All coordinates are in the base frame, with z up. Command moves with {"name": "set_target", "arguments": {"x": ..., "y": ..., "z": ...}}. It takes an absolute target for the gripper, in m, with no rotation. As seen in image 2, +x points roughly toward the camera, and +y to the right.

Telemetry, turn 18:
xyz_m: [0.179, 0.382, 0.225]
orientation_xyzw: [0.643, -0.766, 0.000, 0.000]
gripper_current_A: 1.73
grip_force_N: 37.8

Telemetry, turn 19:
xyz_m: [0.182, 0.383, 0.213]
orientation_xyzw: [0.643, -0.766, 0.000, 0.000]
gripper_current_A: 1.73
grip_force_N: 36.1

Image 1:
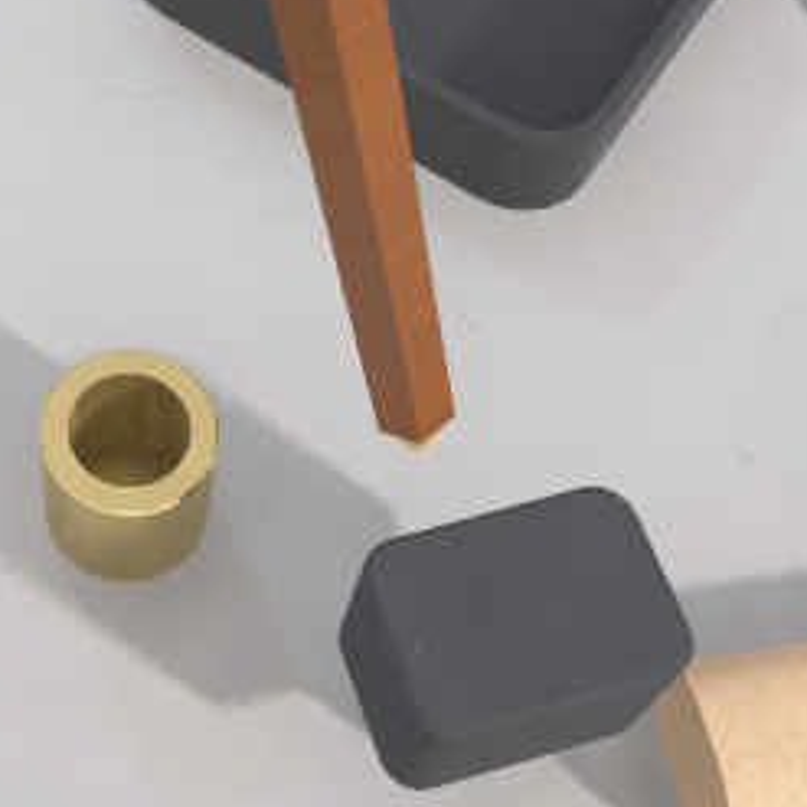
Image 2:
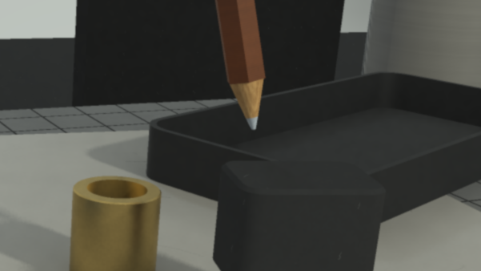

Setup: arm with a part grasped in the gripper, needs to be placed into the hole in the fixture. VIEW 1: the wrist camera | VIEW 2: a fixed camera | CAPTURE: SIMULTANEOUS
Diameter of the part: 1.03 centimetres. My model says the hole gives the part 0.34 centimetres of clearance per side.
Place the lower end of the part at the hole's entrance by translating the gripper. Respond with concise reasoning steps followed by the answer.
Now at [0.182, 0.383, 0.213]
Move by [-0.019, -0.033, -0.024]
x: 0.182 - 0.019 = 0.163
y: 0.383 - 0.033 = 0.350
z: 0.213 - 0.024 = 0.189
=> {"name": "set_target", "arguments": {"x": 0.163, "y": 0.350, "z": 0.189}}
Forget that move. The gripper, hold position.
{"name": "set_target", "arguments": {"x": 0.182, "y": 0.383, "z": 0.213}}
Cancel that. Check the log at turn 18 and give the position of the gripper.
[0.179, 0.382, 0.225]
